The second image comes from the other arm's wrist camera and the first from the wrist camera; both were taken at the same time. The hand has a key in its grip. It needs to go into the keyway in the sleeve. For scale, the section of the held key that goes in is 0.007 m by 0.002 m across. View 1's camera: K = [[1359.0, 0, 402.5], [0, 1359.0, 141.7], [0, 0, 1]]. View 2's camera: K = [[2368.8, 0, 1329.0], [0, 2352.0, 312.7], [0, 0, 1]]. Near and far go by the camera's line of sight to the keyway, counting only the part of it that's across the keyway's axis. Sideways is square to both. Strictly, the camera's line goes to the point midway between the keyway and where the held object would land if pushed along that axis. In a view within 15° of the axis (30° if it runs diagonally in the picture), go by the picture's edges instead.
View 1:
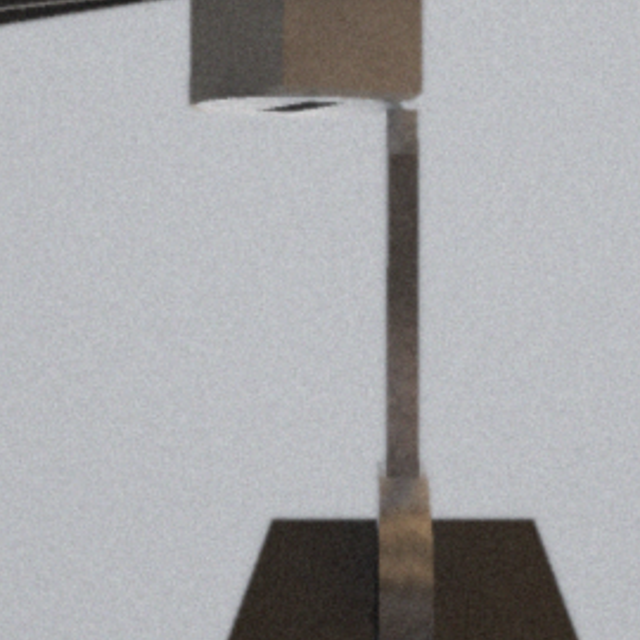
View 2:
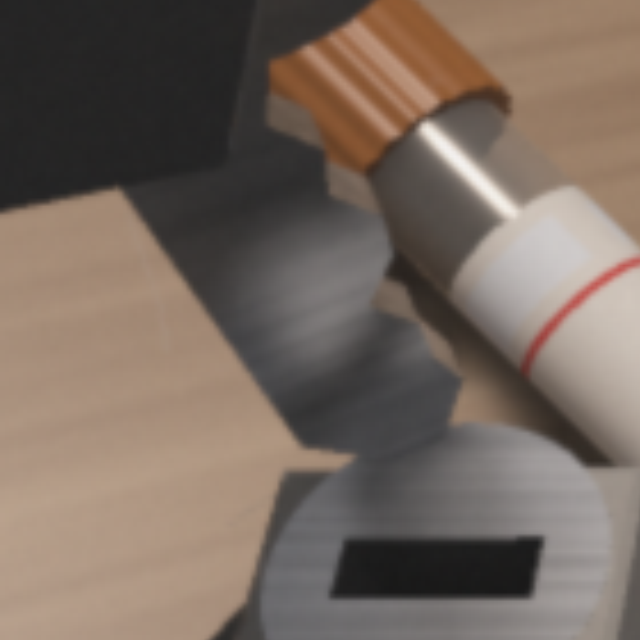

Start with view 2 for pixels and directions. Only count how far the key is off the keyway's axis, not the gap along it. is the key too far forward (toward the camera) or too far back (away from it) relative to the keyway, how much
too far back, 6 mm
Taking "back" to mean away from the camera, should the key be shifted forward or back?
forward
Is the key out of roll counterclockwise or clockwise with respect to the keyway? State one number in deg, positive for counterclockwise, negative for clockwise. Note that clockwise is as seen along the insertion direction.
+29.0
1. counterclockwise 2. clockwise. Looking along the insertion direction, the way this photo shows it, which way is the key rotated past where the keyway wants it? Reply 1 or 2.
1
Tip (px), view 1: [401, 110]
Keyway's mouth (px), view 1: [300, 106]
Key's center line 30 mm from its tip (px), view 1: [401, 589]
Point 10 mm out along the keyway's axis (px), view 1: [299, 265]
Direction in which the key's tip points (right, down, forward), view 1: [0.00, -1.00, 0.07]
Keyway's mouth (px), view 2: [438, 568]
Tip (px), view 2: [410, 431]
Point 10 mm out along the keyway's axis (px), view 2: [346, 430]
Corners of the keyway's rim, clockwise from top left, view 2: [345, 538], [545, 537], [532, 598], [328, 599]
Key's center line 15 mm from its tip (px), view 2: [267, 201]
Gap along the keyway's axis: 0 mm
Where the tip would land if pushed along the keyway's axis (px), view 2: [411, 433]
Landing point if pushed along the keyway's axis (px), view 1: [401, 107]
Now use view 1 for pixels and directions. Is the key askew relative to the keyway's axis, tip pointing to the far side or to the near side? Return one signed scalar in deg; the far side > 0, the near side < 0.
0.0
